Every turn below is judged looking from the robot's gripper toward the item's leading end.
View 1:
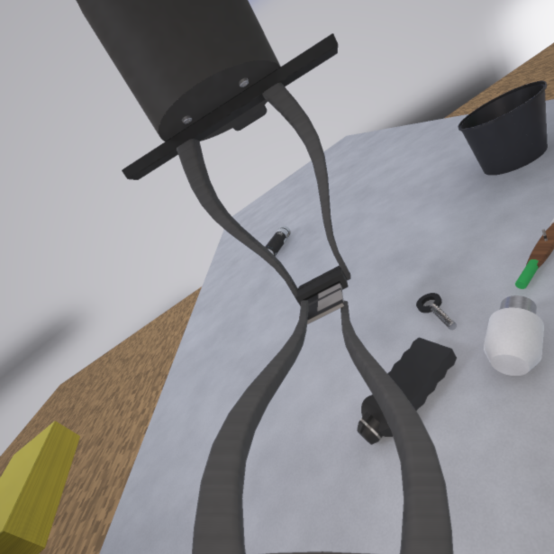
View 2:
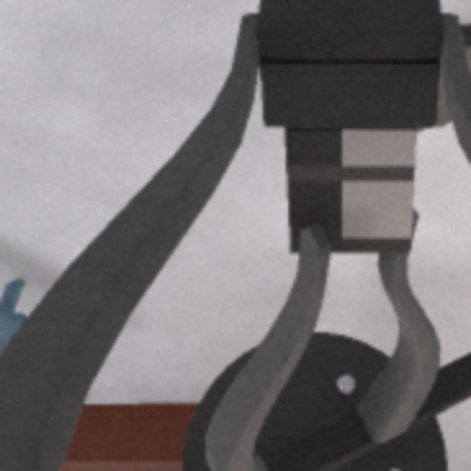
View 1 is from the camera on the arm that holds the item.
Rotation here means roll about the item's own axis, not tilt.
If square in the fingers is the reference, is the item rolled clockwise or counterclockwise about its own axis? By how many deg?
29° counterclockwise
